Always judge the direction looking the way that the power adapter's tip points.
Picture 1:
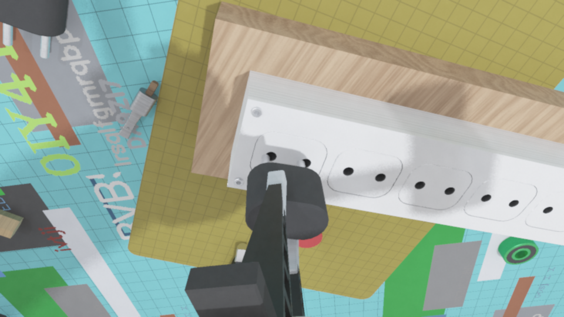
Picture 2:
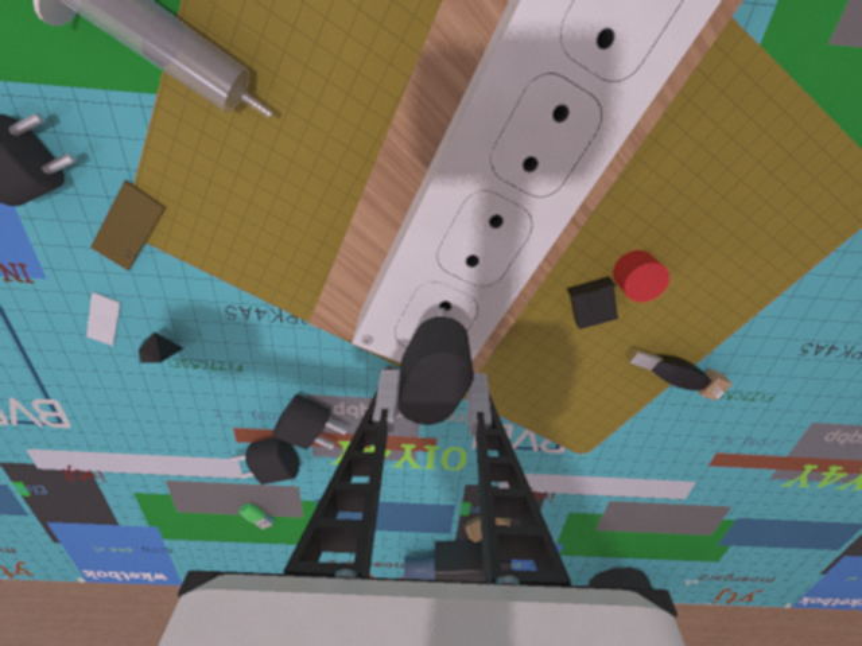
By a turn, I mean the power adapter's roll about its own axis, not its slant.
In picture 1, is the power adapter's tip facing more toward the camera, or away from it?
Away
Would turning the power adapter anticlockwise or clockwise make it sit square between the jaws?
Anticlockwise
